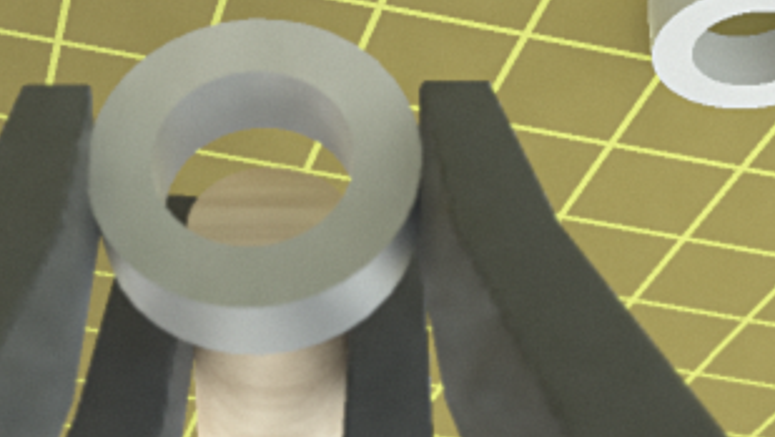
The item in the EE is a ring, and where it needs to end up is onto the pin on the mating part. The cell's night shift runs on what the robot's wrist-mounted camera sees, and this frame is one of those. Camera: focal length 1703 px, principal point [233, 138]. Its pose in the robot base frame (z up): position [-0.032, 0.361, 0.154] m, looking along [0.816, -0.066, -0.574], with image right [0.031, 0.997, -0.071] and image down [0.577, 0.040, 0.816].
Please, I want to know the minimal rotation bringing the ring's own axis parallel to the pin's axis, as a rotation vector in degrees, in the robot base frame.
[1, -15, -3]
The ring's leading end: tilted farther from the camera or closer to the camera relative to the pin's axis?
Farther
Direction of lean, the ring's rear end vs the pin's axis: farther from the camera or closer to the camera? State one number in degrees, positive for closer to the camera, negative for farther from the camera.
14.9
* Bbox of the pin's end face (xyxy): [187, 167, 355, 288]
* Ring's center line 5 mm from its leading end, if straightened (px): [260, 172]
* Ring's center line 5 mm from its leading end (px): [256, 183]
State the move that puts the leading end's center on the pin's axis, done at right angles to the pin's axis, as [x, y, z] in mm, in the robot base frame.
[0.7, 0.8, -3.7]
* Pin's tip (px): [271, 226]
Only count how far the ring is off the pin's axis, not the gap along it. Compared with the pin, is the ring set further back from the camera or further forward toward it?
Further forward
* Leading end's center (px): [260, 210]
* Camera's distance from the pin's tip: 17.0 cm
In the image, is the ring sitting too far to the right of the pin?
No
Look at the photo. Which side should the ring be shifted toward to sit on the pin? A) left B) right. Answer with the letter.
B
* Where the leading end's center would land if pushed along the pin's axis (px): [260, 253]
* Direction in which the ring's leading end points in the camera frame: [0.09, 0.52, 0.85]
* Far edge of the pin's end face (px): [271, 167]
